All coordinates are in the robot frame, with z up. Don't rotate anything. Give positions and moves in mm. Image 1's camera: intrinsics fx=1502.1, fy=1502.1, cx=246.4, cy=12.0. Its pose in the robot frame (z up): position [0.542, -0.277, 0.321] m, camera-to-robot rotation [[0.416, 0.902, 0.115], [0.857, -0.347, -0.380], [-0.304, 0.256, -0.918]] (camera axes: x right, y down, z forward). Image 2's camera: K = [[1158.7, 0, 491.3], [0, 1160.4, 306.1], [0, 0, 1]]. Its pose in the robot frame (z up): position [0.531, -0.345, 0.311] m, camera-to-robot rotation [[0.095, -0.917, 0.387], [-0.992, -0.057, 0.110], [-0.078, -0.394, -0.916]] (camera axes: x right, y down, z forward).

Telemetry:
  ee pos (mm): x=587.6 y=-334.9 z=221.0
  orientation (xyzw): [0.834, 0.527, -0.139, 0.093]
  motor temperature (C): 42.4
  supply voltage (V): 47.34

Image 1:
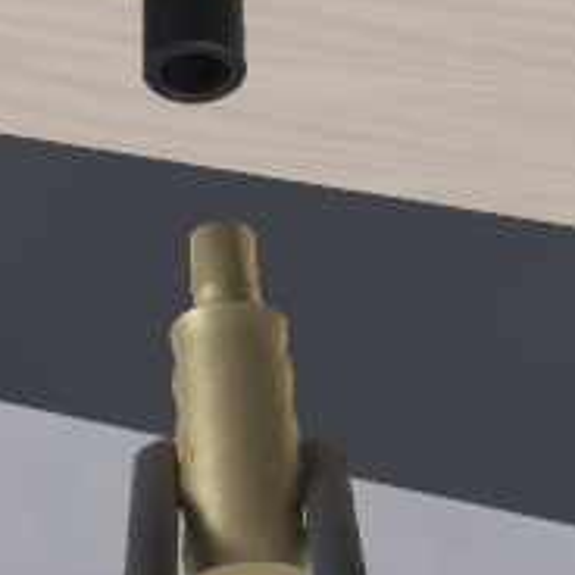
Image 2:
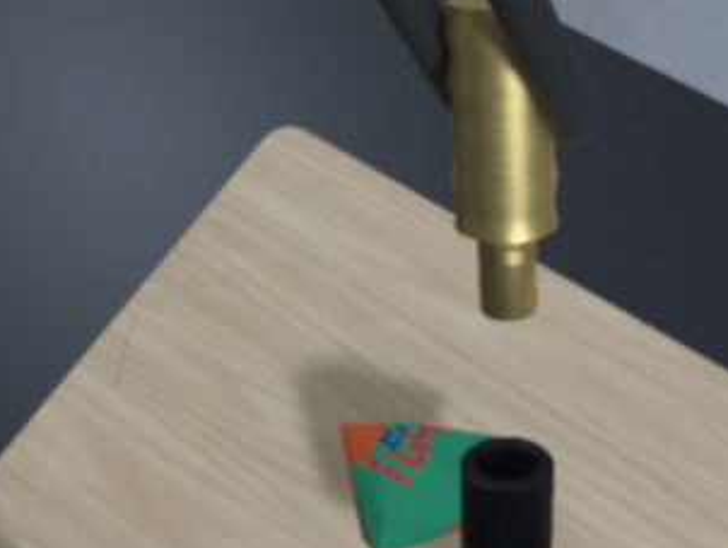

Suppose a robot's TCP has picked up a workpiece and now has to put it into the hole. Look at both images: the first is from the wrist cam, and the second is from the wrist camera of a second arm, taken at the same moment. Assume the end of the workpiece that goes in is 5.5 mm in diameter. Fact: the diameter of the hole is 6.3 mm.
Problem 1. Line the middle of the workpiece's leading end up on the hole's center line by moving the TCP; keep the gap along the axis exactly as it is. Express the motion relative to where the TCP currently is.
x=-2.6 y=-0.4 z=2.2
